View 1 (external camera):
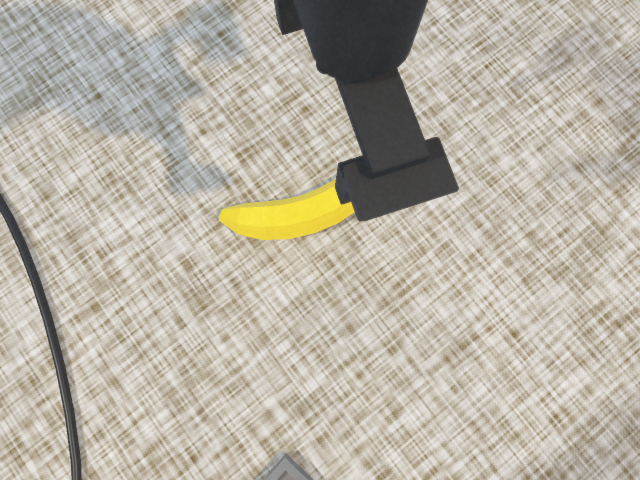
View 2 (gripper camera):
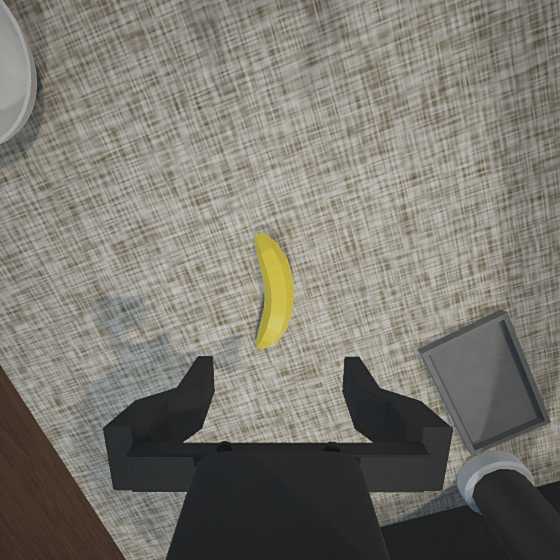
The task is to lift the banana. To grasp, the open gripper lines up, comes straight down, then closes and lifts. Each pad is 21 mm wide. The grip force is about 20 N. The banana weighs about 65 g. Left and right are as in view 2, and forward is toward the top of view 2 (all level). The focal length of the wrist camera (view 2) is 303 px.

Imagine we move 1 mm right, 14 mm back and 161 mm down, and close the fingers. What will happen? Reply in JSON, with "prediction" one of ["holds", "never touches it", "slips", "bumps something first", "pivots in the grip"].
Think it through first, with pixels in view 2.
Open fingertips: (247, 300) and (311, 300)
Their height above the table: 31 mm
Way in: clear.
Between the pads: nothing. They close 4 mm short of it.
Answer: {"prediction": "never touches it"}

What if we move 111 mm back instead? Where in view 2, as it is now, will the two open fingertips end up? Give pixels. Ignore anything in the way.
(224, 537) and (333, 537)

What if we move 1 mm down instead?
(214, 374) and (342, 374)

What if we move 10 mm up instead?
(209, 385) and (347, 385)

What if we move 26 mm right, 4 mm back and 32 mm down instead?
(268, 351) and (375, 351)
